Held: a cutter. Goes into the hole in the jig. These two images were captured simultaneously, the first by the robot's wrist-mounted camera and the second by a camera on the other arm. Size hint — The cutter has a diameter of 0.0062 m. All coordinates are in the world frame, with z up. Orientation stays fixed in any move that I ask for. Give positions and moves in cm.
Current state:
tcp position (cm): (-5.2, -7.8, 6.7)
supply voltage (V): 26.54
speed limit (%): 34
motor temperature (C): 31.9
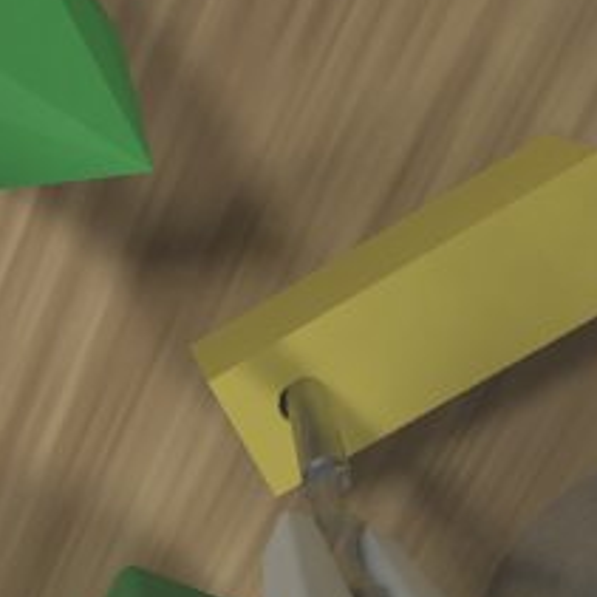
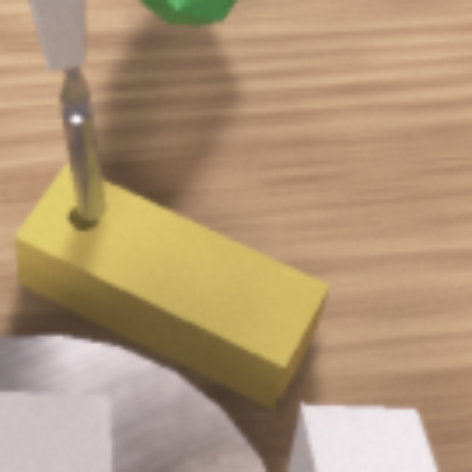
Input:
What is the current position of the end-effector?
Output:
(-5.2, -7.8, 6.7)
